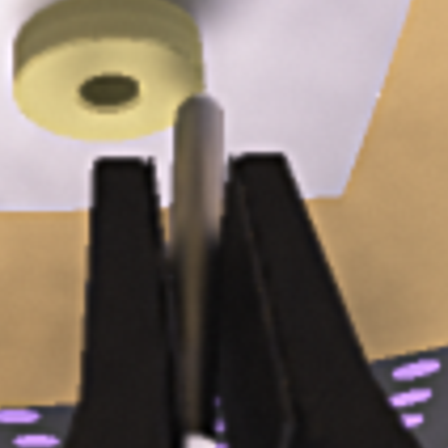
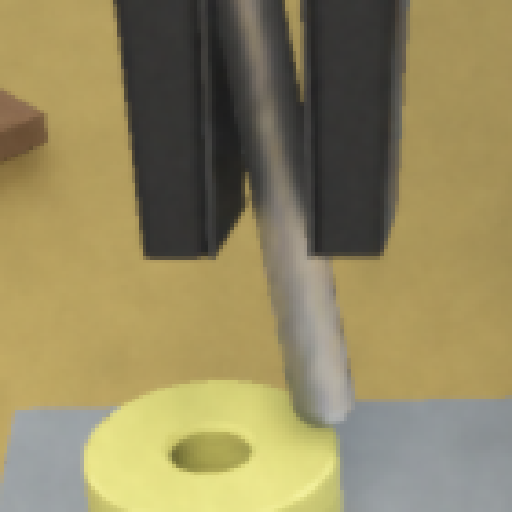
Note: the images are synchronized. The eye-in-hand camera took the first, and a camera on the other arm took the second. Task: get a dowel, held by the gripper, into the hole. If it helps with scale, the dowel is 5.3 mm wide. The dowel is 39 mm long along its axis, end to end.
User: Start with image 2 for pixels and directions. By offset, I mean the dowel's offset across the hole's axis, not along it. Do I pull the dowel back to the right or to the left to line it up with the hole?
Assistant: left

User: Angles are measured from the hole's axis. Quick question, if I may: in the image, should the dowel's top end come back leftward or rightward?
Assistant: It should come back 6° rightward.

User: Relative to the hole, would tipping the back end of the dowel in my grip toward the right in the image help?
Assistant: Yes

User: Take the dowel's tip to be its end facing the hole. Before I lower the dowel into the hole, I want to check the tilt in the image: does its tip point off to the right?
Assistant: Yes

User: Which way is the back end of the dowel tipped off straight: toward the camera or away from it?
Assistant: The back end is tipped away from the camera.

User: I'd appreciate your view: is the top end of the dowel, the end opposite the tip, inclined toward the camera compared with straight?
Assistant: No

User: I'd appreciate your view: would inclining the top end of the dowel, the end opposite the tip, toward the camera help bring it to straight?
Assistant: Yes
